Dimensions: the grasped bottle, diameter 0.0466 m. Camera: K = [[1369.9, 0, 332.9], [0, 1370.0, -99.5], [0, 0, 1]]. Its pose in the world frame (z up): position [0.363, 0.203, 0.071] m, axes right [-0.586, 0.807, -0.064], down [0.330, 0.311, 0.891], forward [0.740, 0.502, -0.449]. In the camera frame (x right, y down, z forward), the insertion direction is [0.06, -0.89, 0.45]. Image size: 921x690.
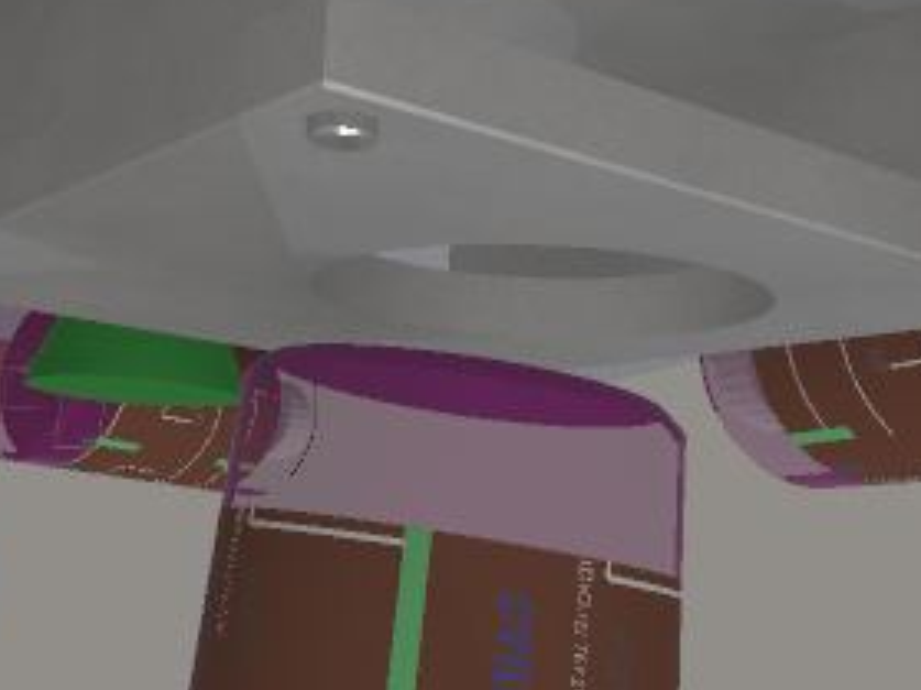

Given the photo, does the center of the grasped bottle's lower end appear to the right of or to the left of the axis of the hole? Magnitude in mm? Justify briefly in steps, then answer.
Leading end at [462, 389], hole at [536, 298]
Gap along the axis ≈ 9.5 mm
Pushed straight in, it lands at [464, 298]
Its miss has a component of 72.5 px to the left
Scale that way ≈ 9.26 px/mm
Offset = 72.5 / 9.26 = 7.8 mm
So: 7.8 mm left
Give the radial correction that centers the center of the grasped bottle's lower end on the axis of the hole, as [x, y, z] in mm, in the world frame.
[-6.7, 4.5, 0.0]
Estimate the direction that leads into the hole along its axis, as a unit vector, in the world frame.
[0.00, 0.00, -1.00]
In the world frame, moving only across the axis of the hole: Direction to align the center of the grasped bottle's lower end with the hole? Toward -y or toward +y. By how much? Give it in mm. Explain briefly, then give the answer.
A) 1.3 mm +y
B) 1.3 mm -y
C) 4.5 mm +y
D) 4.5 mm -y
Move to the right ≈ 7.8 mm, along [-0.67, 0.74, 0.00]
Move away from the viewer ≈ -1.9 mm, along [0.74, 0.67, 0.00]
y: 7.8 × 0.74 + -1.9 × 0.67 = 4.5 mm
So: C
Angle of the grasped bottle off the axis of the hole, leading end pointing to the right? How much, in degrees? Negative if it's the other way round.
5
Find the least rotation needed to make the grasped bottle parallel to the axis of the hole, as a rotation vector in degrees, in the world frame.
[-4, -2, 0]
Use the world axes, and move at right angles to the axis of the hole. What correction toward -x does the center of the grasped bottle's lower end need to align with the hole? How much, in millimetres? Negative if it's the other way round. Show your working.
Move to the right ≈ 7.8 mm, along [-0.67, 0.74, 0.00]
Move away from the viewer ≈ -1.9 mm, along [0.74, 0.67, 0.00]
x: 7.8 × -0.67 + -1.9 × 0.74 = -6.6 mm
So: 6.6
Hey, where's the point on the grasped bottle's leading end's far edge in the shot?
[465, 416]
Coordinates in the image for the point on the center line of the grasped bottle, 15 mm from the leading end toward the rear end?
[446, 542]
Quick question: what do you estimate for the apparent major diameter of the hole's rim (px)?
466
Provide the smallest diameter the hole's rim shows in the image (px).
92
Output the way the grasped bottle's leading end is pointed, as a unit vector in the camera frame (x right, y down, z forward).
[0.15, -0.88, 0.45]
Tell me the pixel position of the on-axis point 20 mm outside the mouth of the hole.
[537, 499]
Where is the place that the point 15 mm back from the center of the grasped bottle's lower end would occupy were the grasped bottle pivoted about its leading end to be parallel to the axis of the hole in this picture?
[459, 543]
